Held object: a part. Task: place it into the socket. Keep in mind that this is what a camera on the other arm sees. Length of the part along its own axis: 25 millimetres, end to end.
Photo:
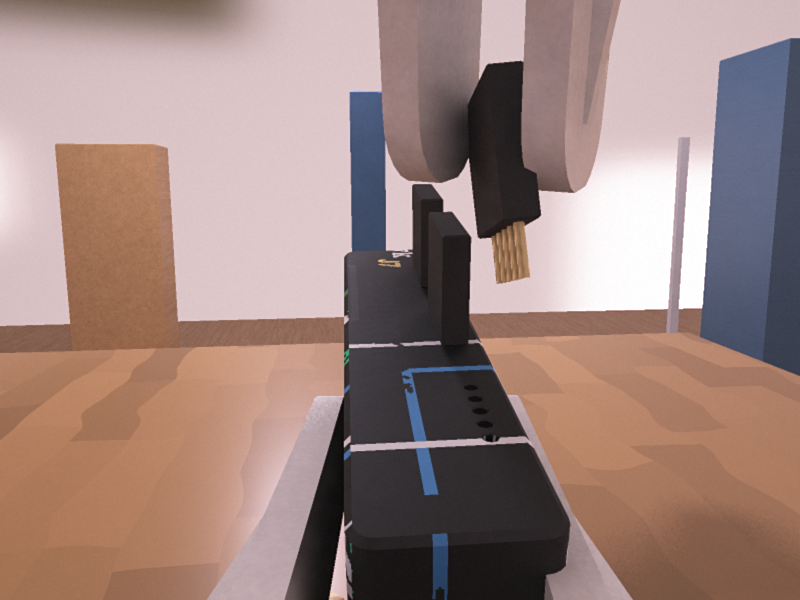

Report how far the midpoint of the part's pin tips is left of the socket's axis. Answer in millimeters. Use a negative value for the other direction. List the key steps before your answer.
Leading end at (512, 280), socket at (480, 410)
Gap along the axis ≈ 17.1 mm
Pushed straight in, it lands at (506, 398)
Its miss has a component of 25.9 px right
Scale that way ≈ 7.44 px/mm
Offset = 25.9 / 7.44 = 3.5 mm
Answer: -3.5
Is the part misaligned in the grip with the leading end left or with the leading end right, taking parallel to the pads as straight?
Right
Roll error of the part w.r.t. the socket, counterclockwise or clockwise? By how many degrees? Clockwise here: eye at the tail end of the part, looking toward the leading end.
1° clockwise
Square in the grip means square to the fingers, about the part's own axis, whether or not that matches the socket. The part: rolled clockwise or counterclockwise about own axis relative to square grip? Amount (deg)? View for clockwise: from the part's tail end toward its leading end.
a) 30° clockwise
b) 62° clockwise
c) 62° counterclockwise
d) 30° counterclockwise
d
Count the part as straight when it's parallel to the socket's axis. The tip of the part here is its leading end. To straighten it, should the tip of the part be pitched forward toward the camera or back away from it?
The tip should be pitched back away from the camera.
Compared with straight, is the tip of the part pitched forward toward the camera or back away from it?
The tip is pitched forward toward the camera.
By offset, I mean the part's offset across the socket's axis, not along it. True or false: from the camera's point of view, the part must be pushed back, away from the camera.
False
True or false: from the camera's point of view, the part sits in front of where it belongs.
False
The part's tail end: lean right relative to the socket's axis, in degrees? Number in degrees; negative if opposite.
-9
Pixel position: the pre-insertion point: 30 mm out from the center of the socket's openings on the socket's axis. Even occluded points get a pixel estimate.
(487, 185)
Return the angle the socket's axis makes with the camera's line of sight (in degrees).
62
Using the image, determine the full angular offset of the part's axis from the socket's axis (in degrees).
21
